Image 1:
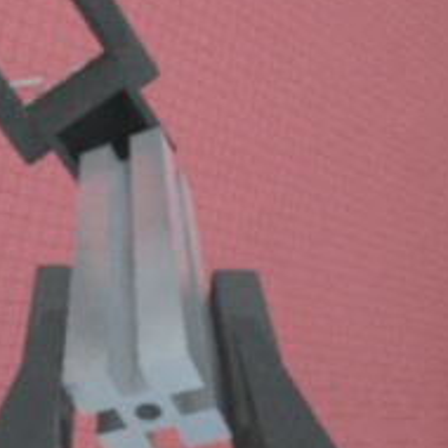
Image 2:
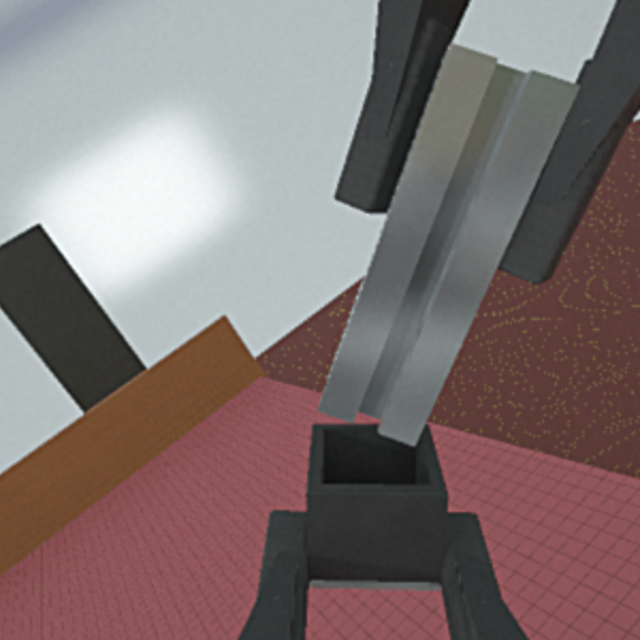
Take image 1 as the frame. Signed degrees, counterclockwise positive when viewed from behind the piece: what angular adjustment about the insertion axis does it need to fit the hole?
+7
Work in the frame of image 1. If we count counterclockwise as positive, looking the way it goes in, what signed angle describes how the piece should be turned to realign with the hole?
7°
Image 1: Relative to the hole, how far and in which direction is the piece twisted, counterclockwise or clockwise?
It's twisted 7° clockwise.
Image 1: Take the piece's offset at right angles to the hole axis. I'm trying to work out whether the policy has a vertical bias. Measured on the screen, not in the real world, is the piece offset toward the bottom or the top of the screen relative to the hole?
Bottom
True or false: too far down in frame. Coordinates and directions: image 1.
True
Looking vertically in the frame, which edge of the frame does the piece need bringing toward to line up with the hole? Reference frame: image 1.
The top edge
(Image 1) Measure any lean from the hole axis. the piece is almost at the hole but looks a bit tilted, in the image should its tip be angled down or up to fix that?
its tip should be angled down.
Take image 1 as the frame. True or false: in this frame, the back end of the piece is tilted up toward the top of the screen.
False
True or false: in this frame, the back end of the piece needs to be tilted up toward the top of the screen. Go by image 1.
True
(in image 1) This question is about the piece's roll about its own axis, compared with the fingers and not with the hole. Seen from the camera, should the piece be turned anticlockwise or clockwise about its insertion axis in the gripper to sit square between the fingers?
Clockwise
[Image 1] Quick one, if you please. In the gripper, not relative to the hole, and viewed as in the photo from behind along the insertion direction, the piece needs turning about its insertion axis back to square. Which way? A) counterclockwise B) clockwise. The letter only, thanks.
B
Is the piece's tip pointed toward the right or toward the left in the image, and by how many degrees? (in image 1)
Toward the right, 16°
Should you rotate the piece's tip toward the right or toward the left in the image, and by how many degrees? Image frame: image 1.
Toward the left, 16°
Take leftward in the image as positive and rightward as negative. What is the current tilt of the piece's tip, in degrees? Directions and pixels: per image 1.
-16°
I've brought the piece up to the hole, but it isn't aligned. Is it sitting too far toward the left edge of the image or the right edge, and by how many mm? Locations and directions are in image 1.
The right edge, 4.4 mm
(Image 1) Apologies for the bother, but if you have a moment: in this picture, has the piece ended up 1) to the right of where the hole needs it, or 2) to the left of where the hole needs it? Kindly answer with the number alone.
1
